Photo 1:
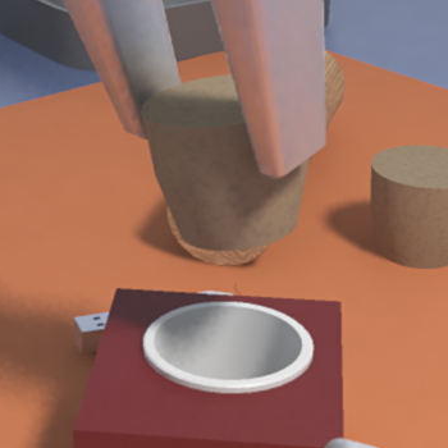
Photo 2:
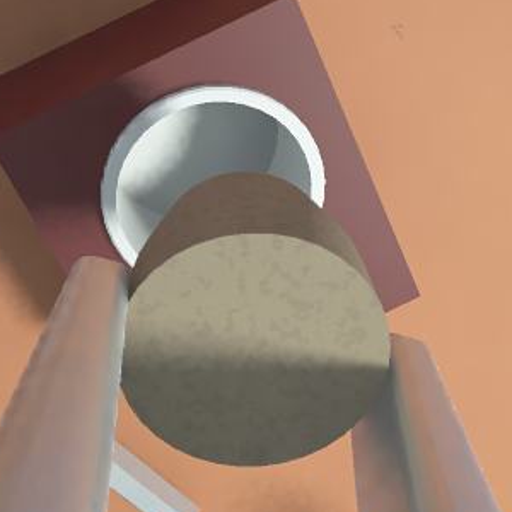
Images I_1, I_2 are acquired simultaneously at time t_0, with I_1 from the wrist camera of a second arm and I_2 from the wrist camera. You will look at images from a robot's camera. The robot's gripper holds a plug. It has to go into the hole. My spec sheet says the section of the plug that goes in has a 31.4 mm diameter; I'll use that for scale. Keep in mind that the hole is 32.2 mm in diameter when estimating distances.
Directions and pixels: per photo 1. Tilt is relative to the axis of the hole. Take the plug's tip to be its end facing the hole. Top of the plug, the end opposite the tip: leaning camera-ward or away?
Away
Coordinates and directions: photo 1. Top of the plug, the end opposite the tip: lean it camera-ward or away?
Camera-ward
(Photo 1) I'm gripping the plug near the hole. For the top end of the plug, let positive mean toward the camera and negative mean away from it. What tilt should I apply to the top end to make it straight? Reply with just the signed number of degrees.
1.9
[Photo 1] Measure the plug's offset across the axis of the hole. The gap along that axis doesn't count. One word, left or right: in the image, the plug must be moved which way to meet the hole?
left
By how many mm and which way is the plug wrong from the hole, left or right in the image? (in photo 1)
1.2 mm right
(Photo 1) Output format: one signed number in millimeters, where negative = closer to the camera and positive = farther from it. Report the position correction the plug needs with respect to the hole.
-2.4
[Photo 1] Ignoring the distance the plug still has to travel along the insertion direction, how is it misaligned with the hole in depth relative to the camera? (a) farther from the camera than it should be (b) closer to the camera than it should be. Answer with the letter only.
a
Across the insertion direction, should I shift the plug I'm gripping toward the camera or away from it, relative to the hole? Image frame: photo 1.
I should shift it toward the camera.
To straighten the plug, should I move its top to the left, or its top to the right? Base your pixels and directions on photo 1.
Top to the right
